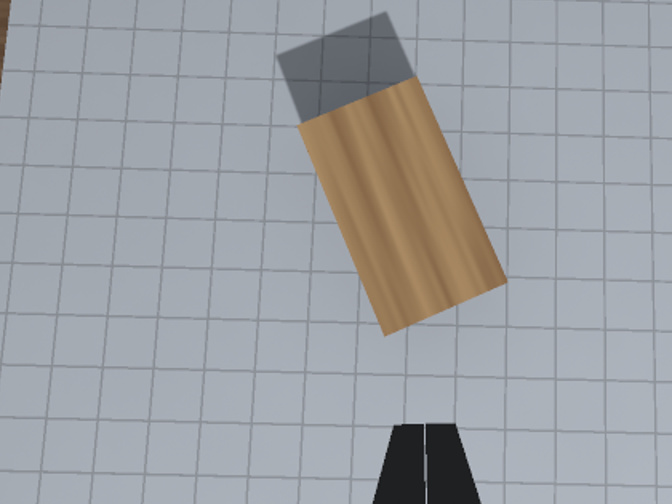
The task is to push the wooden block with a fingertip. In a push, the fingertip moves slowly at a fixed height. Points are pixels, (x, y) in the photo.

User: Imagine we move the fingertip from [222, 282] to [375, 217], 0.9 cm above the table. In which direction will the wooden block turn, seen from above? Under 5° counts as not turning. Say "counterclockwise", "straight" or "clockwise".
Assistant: straight
